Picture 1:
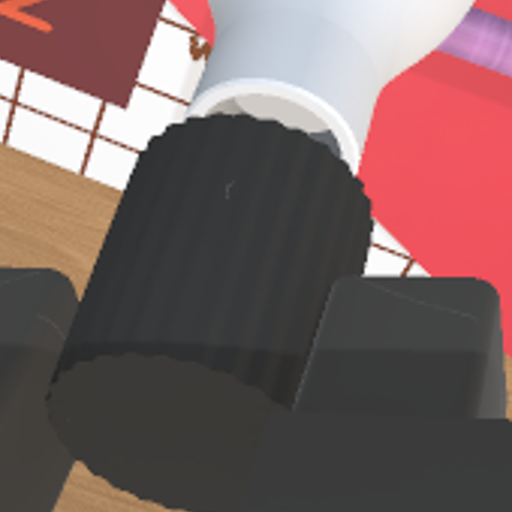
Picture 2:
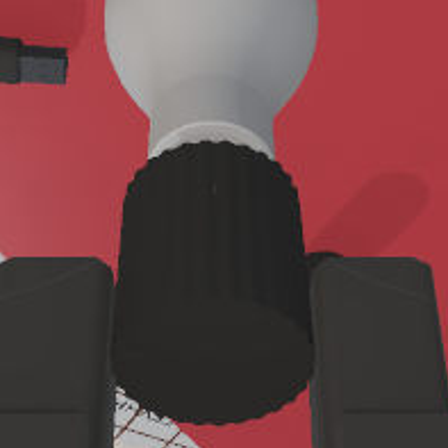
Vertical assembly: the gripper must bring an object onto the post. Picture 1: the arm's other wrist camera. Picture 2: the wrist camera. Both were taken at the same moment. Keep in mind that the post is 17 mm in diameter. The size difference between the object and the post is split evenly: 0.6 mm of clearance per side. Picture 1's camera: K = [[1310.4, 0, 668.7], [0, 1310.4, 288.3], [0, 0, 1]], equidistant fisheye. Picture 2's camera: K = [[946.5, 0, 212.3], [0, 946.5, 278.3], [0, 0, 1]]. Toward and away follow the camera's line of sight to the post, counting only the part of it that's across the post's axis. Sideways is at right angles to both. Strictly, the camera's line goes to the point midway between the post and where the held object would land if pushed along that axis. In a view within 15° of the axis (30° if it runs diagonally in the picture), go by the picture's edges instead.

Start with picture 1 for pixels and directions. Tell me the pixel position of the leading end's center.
(252, 206)
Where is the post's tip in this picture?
(268, 151)
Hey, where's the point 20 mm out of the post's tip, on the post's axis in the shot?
(216, 319)
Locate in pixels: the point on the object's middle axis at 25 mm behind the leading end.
(181, 440)
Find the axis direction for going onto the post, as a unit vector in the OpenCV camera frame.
[0.01, -0.76, 0.66]
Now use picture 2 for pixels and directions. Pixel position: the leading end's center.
(211, 209)
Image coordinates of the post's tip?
(211, 174)
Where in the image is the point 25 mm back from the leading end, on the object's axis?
(213, 365)
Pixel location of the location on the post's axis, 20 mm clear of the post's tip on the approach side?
(211, 286)
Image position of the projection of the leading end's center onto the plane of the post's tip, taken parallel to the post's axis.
(211, 173)
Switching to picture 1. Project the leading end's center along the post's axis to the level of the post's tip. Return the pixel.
(269, 152)
